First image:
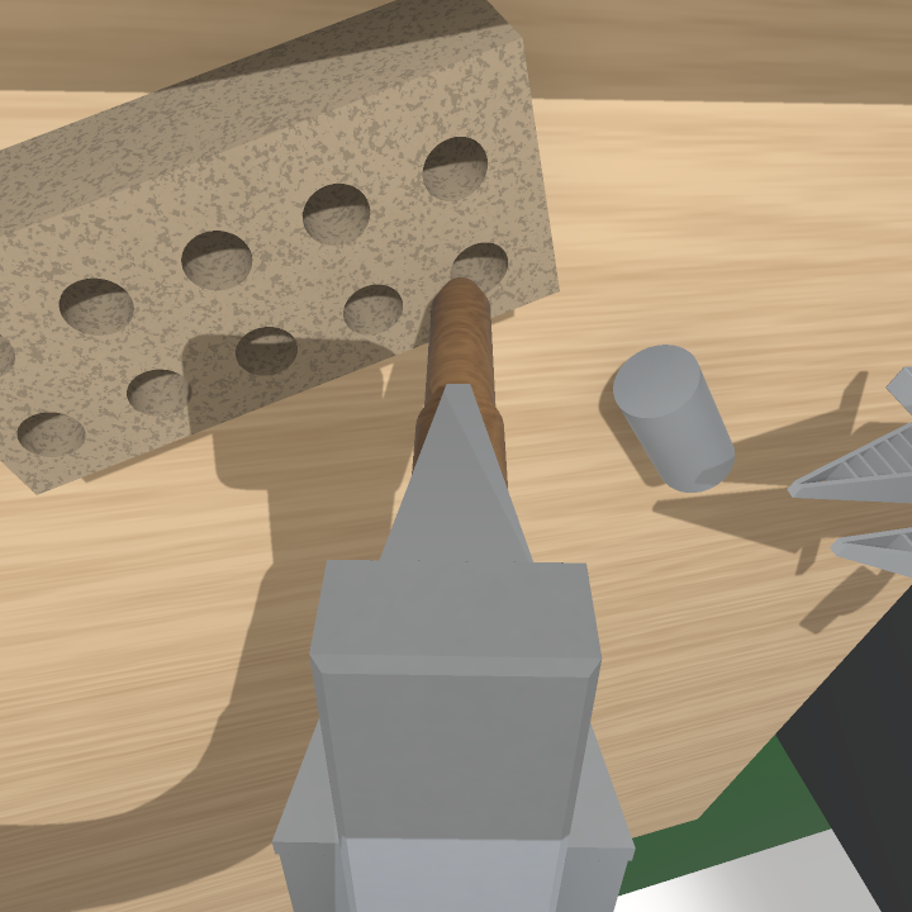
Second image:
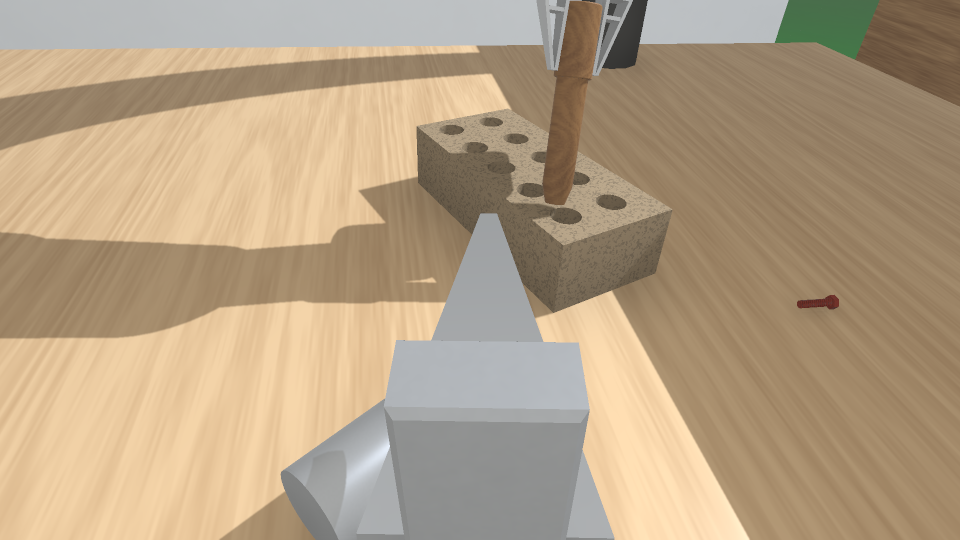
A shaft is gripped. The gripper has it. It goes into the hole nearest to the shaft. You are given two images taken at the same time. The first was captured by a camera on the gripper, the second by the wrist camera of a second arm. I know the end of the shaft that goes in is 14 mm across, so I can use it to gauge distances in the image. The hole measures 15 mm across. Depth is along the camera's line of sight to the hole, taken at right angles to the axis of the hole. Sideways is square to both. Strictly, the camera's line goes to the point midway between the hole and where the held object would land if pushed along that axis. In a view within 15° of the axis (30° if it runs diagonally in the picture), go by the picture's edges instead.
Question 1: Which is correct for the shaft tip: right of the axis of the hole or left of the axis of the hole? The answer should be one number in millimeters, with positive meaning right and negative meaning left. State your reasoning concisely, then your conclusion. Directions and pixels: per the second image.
Leading end at (554, 203), hole at (565, 215)
Gap along the axis ≈ 3.9 mm
Pushed straight in, it lands at (553, 210)
Its miss has a component of 12.6 px left
Scale that way ≈ 2.15 px/mm
Offset = 12.6 / 2.15 = 5.9 mm
Final answer: -5.9

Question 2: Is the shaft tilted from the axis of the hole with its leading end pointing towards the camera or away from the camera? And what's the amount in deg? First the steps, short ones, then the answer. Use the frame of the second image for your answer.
If it were straight, the shaft would be seen about 61° from end-on
It's seen about 81° from end-on
Its tail end leans 81 - 61 = 20° away from the camera, so its leading end points towards the camera
Final answer: 20° towards

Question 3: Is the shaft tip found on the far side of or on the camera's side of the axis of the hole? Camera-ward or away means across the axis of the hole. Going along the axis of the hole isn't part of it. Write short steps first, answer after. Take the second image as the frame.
The second image: leading end at (554, 203), hole at (565, 215)
The first image: leading end at (460, 294), hole at (479, 269)
Let g be the gap along the axis, d the offset away from the second image's camera, and s the offset to the right in the second image
s ≈ -5.9 mm
In the second image it looks 5.1 mm out along the axis: 0.86 g + 0.51 d + 0.01 s = 5.1
In the first image it looks 2.9 mm out along the axis: 0.63 g - 0.63 d - 0.45 s = 2.9
Solving: g = 3.9 mm, d = 3.5 mm
Final answer: Far side
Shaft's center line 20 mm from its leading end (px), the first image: (460, 335)
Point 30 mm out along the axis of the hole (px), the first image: (522, 345)
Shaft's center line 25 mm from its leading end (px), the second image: (562, 148)
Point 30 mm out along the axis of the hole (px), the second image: (574, 156)
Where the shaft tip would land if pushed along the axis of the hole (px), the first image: (456, 285)

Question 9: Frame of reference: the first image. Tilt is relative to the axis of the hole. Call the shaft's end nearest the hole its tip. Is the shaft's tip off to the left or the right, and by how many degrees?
The right, 12°

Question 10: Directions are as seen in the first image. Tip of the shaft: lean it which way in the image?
Left
